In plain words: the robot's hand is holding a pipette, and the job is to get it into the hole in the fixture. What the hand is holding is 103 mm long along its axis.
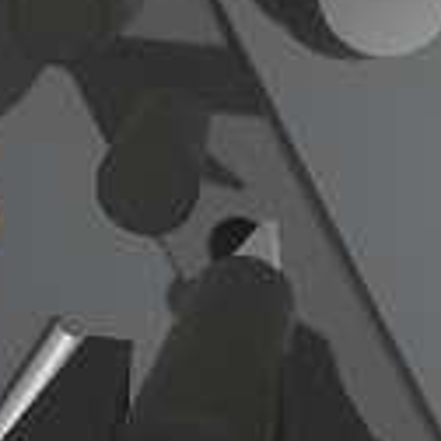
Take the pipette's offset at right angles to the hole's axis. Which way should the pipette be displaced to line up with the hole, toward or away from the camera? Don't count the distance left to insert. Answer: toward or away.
away

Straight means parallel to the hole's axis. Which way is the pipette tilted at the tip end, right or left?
Right

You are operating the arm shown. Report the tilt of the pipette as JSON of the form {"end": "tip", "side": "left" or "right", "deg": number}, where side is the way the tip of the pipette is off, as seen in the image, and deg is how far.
{"end": "tip", "side": "right", "deg": 5.9}

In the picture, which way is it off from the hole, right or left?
right

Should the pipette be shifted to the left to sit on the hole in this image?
Yes
